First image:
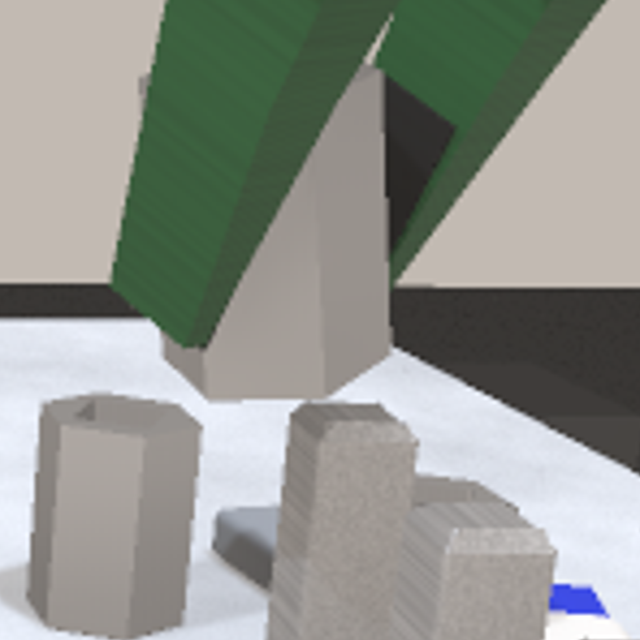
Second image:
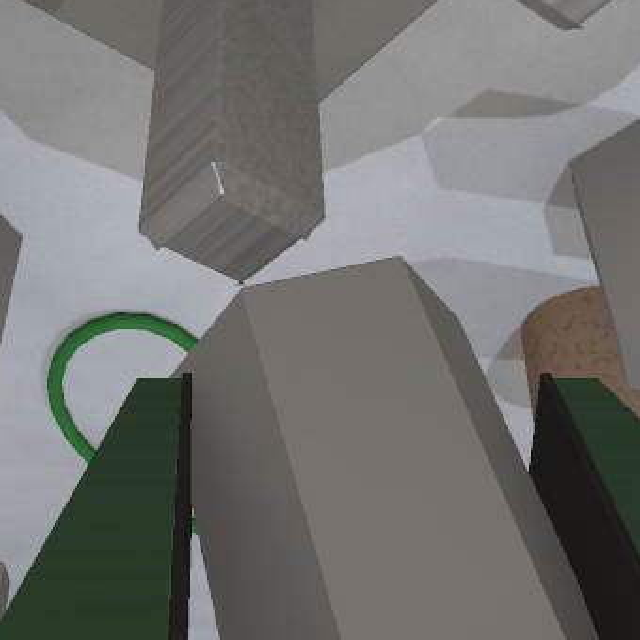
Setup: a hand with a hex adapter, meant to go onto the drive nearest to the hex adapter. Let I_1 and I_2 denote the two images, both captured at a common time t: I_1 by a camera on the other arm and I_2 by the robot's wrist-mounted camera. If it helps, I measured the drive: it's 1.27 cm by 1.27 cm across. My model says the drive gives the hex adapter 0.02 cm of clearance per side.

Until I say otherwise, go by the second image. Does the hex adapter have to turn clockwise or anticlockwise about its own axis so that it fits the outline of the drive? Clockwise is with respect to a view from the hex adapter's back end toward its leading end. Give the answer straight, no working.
clockwise
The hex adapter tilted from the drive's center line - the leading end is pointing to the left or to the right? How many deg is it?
left, 14°
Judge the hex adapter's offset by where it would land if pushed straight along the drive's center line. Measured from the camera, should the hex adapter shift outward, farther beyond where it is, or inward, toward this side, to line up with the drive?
Inward
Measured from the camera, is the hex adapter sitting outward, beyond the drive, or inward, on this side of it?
Outward
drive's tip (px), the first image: (355, 412)
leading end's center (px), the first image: (276, 358)
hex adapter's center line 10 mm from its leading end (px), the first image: (271, 280)
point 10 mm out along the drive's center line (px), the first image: (365, 331)
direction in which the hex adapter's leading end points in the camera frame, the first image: [0.07, 0.87, 0.48]
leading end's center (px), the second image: (314, 346)
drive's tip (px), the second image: (230, 241)
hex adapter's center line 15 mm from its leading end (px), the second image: (367, 508)
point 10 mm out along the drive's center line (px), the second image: (227, 339)
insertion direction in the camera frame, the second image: [0.03, -0.69, 0.72]
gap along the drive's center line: 6 mm
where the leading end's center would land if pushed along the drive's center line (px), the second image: (312, 289)
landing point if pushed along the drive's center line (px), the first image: (271, 408)
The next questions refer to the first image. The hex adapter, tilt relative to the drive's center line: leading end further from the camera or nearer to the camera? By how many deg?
further, 12°
